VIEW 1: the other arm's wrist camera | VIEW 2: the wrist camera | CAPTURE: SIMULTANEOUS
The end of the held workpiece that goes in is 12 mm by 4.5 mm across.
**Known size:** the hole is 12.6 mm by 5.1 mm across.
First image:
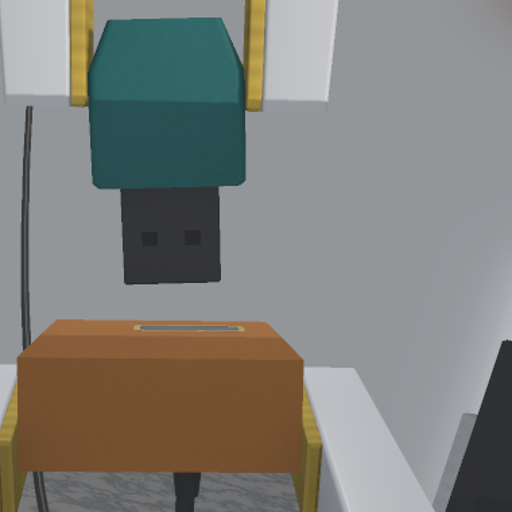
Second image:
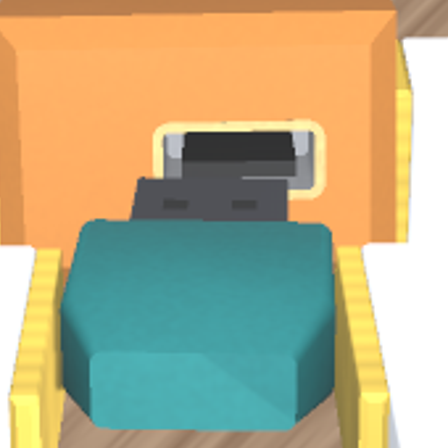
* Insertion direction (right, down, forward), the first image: [-0.02, 0.99, 0.11]
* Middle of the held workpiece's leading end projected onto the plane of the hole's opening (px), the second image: [213, 183]
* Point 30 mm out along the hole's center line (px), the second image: [245, 268]
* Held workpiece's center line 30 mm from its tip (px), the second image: [194, 381]

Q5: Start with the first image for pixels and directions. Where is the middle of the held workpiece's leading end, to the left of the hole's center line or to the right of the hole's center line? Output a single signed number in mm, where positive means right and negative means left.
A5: -2.2

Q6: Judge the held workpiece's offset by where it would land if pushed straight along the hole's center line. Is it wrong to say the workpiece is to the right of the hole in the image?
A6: Yes
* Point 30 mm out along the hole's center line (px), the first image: [192, 90]
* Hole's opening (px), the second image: [239, 161]
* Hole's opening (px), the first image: [189, 328]
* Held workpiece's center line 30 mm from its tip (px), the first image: [164, 32]

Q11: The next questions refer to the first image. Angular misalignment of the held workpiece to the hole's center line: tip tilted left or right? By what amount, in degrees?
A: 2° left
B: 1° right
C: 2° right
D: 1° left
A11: C

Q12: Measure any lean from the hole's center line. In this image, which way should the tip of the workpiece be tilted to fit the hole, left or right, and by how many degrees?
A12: Left, 2 degrees

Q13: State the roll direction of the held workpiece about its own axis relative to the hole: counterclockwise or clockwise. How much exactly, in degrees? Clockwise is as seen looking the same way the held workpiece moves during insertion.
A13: Clockwise, 1°

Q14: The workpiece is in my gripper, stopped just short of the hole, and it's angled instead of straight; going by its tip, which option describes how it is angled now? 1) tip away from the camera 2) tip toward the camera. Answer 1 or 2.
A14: 1

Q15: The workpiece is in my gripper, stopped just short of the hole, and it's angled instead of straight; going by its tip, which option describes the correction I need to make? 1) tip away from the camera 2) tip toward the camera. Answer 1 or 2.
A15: 2
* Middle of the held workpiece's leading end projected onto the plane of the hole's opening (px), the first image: [172, 329]
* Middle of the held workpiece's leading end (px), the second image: [213, 203]
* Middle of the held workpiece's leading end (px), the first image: [172, 280]

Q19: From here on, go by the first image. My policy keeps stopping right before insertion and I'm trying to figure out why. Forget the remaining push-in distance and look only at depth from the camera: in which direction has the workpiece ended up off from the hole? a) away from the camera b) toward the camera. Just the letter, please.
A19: b

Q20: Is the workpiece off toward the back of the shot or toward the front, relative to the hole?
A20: Toward the front
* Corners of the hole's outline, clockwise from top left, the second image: [162, 132], [315, 129], [315, 189], [164, 192]
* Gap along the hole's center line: 6.3 mm

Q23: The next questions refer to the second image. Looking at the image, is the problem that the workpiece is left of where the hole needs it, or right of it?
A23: It's left of it.
